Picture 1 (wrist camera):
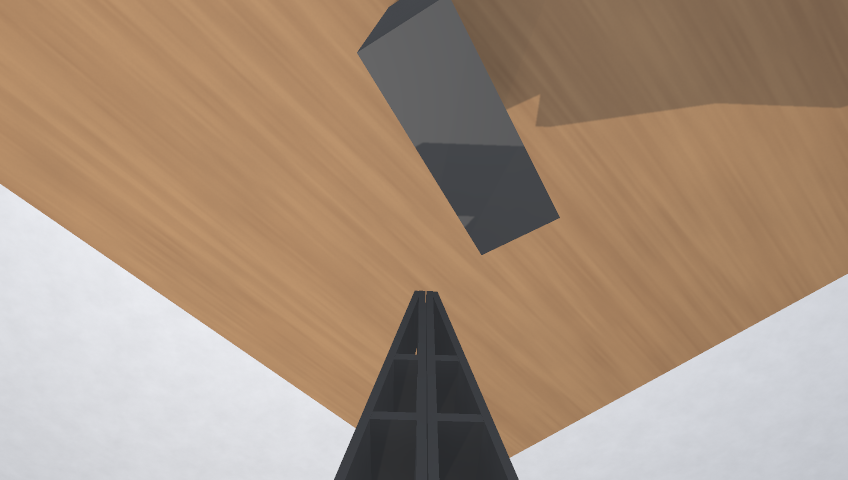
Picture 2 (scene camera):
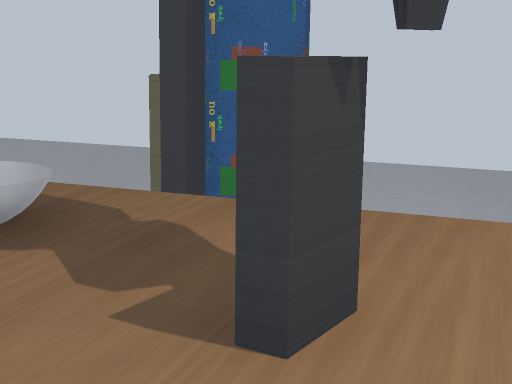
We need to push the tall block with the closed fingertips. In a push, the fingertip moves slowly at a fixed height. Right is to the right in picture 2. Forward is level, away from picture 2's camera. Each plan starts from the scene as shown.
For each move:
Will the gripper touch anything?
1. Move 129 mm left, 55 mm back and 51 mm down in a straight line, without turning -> Yes.
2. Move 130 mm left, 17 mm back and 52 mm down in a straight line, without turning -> Yes.
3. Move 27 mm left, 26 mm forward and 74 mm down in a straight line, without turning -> Yes.
